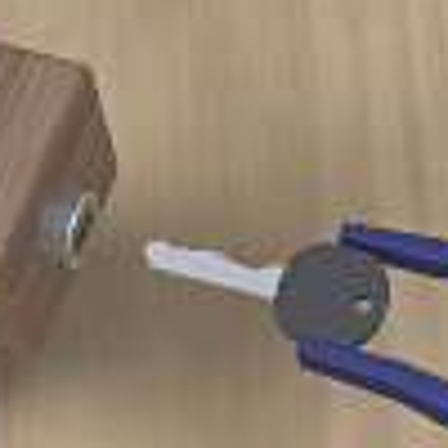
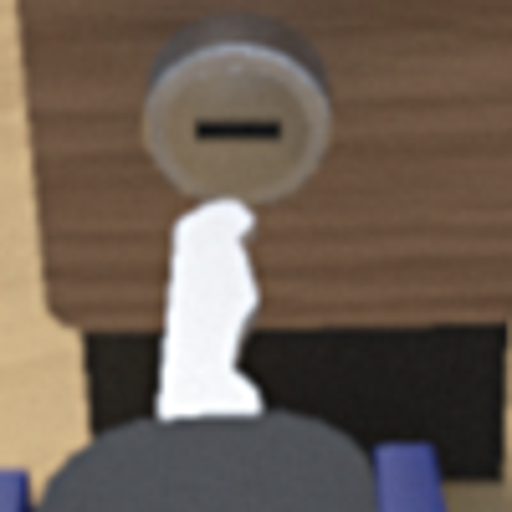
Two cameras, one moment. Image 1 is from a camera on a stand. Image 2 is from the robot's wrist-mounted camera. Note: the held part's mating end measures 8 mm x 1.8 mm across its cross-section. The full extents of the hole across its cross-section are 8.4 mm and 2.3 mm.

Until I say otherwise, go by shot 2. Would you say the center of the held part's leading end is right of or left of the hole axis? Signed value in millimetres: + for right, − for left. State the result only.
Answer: -0.7
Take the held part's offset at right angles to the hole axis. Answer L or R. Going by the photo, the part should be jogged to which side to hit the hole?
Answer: R
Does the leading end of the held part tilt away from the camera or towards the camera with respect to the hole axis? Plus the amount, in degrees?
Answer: 0°
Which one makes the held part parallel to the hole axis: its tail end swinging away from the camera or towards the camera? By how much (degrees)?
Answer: 0°
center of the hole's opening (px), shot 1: (83, 230)
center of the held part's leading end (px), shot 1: (146, 249)
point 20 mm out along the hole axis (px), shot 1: (166, 252)
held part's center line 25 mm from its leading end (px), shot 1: (251, 276)
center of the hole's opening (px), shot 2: (237, 130)
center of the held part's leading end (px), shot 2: (225, 211)
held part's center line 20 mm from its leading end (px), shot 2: (217, 340)
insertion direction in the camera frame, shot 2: [-0.08, -0.50, 0.86]
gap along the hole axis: 15.6 mm
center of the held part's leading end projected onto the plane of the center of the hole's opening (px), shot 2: (229, 127)
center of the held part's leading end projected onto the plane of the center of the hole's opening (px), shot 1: (82, 232)
